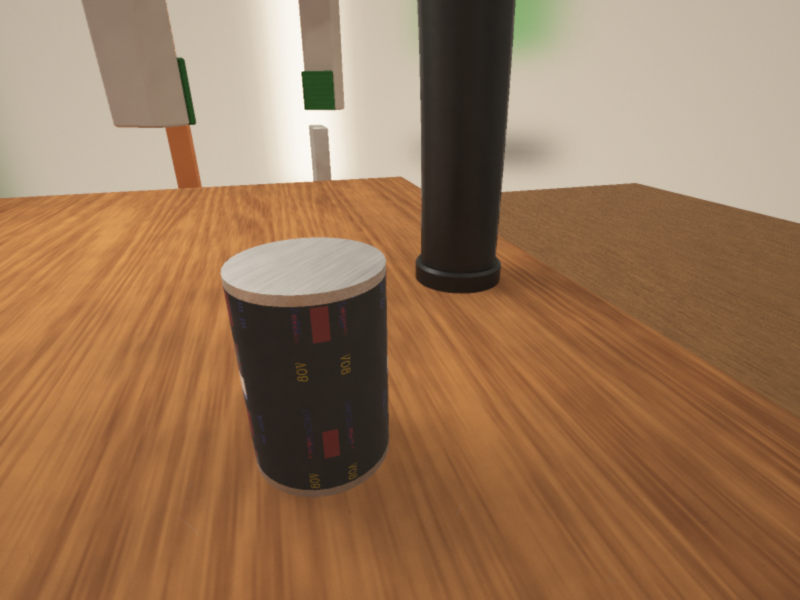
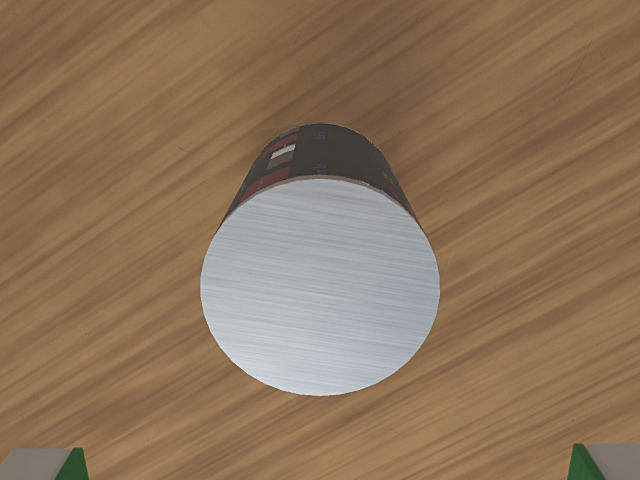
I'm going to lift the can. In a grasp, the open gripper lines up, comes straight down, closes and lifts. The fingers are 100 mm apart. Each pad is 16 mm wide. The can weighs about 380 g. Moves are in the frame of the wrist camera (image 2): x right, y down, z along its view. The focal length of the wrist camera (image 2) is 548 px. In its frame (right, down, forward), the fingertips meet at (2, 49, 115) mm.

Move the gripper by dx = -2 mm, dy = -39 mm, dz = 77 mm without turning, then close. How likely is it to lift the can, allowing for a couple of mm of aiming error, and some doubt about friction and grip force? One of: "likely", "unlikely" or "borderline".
likely

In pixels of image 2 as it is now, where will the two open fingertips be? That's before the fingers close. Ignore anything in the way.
(175, 272) and (461, 269)

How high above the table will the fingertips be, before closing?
87 mm
